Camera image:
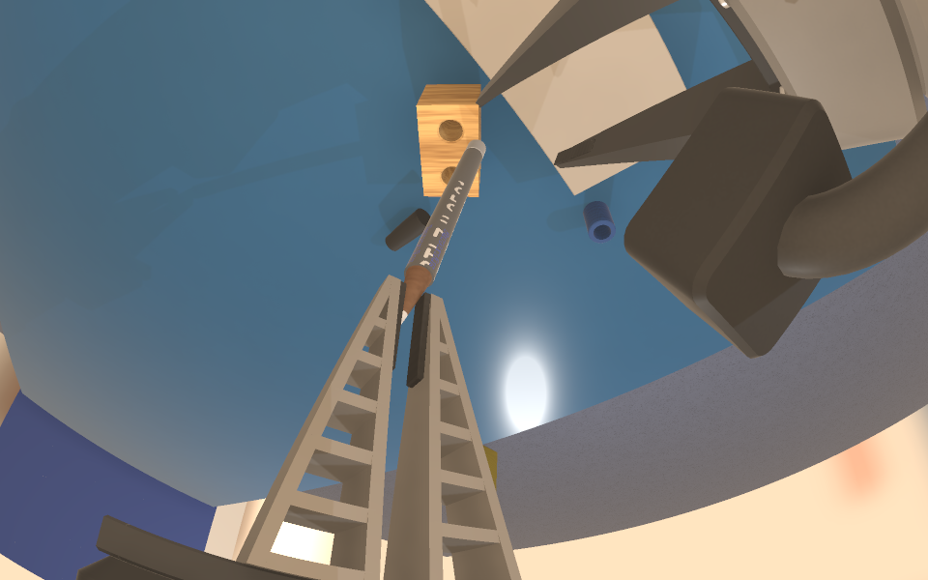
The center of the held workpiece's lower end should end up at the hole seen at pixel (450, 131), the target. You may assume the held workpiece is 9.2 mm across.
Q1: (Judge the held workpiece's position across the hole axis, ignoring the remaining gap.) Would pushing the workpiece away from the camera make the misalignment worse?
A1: Yes
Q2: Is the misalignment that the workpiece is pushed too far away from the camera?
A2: Yes
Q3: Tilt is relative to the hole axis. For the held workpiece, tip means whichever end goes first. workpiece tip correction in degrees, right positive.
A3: -8
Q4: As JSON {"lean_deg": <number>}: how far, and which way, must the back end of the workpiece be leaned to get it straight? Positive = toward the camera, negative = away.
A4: {"lean_deg": -3}
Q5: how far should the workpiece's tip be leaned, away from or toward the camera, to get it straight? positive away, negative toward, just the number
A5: -3°
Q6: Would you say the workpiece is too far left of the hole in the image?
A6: No
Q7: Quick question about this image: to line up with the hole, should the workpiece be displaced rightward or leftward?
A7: It should be displaced leftward.
